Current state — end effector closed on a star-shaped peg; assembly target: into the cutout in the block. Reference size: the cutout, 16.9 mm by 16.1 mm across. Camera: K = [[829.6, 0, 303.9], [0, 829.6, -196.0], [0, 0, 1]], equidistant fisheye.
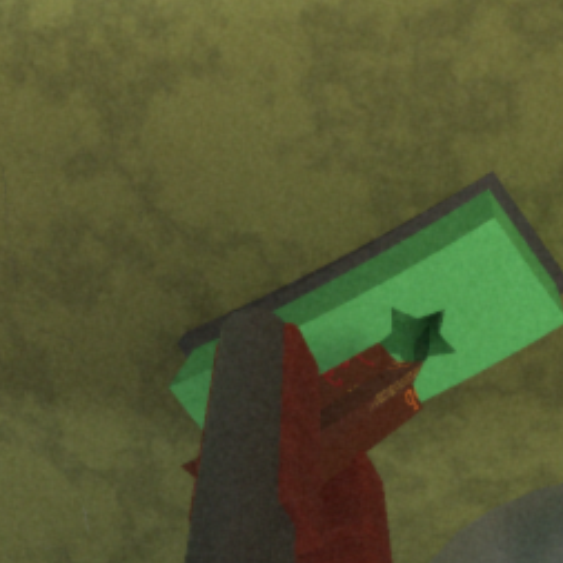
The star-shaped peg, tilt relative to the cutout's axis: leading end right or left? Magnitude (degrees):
23 deg right
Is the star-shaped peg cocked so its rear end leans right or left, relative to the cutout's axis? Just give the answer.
left
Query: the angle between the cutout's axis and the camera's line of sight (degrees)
27
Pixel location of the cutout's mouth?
[415, 339]
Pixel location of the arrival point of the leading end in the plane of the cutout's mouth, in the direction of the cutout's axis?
[394, 350]
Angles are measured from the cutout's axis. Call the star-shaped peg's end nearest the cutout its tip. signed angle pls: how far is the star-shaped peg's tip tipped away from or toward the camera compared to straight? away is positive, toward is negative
+7°
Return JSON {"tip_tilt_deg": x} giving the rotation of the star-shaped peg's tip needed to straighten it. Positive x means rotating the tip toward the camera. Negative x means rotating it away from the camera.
{"tip_tilt_deg": 7}
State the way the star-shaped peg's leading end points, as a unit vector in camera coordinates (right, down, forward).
[0.53, 0.28, 0.80]
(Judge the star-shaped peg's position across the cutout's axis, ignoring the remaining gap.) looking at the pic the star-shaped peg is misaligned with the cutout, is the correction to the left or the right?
to the right
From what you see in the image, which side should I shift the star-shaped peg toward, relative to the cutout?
The right
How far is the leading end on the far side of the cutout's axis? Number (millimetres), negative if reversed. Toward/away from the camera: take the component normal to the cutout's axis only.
+3.0
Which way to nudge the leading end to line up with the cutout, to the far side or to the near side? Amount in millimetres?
3.0 mm to the near side
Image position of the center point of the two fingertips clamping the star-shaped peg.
[304, 420]
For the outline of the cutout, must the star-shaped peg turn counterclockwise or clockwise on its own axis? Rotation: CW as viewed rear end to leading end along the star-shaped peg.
counterclockwise
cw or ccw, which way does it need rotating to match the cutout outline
ccw
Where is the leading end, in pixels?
[390, 380]
